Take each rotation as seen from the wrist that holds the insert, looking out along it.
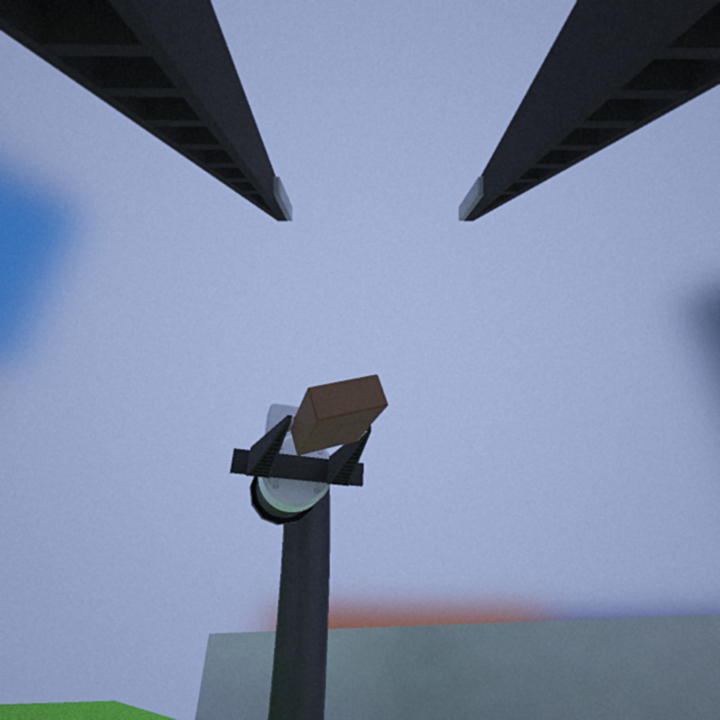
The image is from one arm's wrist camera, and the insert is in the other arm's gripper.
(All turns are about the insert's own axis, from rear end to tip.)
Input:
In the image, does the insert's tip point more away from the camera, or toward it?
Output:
Toward
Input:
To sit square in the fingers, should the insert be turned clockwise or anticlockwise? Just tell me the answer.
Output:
Anticlockwise
